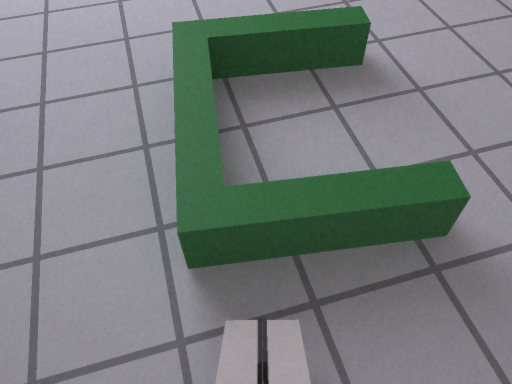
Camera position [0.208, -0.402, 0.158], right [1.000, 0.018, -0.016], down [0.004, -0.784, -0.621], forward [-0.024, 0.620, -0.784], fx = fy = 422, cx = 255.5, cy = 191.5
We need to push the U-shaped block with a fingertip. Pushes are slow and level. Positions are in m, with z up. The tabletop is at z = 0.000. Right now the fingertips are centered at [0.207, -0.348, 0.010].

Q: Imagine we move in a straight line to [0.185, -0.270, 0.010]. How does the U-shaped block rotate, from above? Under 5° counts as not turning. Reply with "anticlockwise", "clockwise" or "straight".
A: clockwise

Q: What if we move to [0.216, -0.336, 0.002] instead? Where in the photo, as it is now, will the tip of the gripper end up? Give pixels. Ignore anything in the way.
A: [284, 308]
